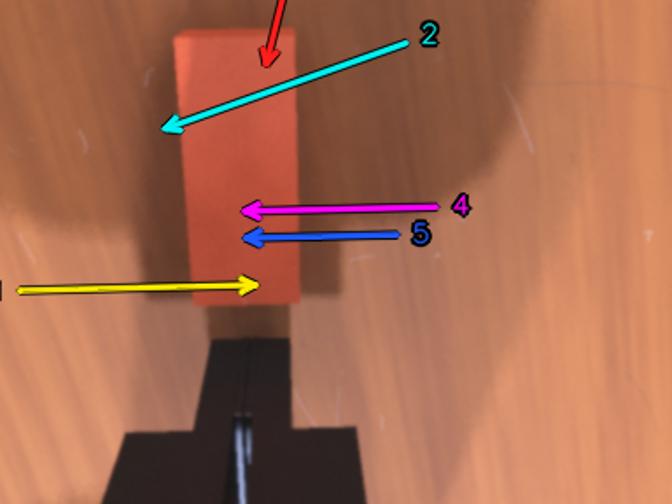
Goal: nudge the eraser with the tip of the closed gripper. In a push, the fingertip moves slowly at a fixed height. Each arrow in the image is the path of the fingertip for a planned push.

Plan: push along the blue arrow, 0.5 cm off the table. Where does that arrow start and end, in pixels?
From [396, 234] to [246, 238]

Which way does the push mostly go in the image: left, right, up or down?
left

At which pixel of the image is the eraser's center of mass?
[243, 169]

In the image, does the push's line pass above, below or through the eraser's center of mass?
Below it

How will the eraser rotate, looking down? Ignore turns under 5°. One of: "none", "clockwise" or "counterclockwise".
clockwise
